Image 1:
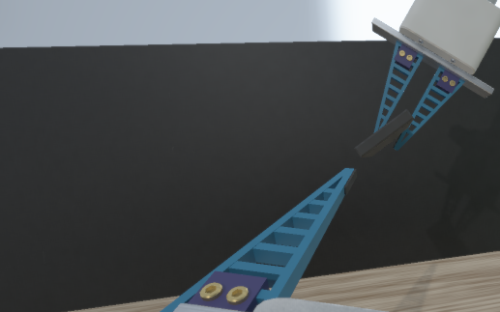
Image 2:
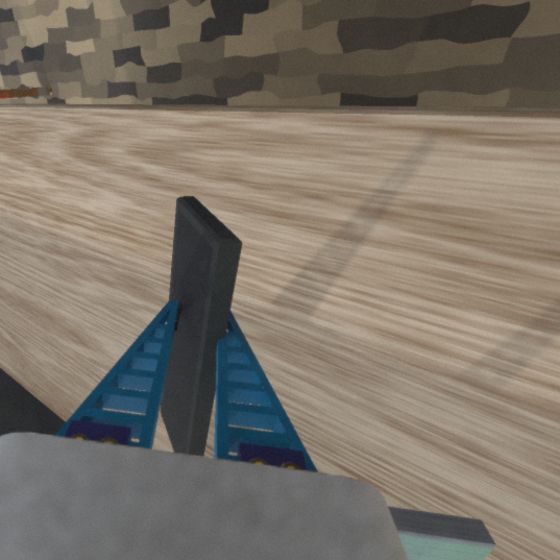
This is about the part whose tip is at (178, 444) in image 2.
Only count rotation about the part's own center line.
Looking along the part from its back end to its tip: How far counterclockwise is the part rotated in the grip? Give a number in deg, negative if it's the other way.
24

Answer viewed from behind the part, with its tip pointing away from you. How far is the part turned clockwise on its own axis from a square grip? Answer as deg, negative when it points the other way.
-24

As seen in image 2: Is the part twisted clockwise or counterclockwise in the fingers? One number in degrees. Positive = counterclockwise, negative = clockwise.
24

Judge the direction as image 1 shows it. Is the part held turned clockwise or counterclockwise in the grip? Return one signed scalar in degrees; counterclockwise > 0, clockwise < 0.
-24
